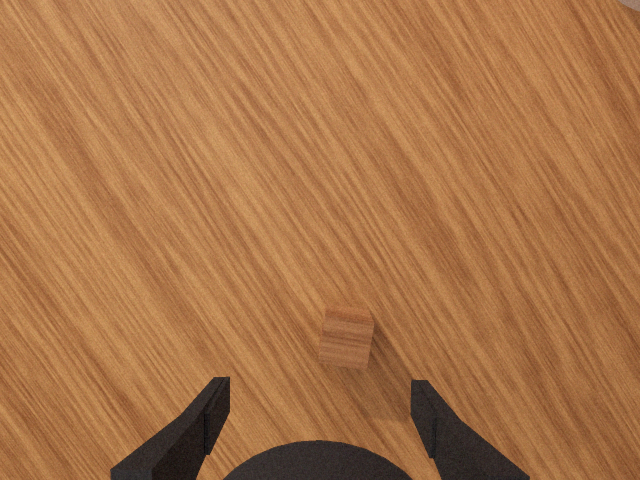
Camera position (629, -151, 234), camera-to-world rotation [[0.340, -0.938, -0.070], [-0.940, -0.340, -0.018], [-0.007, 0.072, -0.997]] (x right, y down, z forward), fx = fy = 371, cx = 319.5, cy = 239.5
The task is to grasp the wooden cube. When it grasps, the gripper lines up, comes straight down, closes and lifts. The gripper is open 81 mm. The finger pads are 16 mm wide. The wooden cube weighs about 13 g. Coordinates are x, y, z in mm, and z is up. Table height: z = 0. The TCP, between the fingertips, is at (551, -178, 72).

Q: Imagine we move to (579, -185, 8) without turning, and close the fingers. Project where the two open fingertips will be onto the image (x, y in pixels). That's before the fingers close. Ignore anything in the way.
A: (281, 306) and (412, 308)

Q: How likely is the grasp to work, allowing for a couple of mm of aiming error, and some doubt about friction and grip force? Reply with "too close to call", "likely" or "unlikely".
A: likely

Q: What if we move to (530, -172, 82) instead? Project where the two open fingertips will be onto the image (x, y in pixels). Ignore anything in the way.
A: (195, 447) and (385, 450)

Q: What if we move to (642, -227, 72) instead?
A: (404, 242) and (591, 245)

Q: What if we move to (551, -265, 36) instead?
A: (395, 414) and (543, 416)

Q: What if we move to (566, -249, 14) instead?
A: (372, 364) and (505, 366)

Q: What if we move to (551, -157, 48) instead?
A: (204, 358) and (362, 360)

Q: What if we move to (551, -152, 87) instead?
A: (162, 390) and (360, 393)

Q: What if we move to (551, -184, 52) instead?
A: (252, 377) and (412, 380)
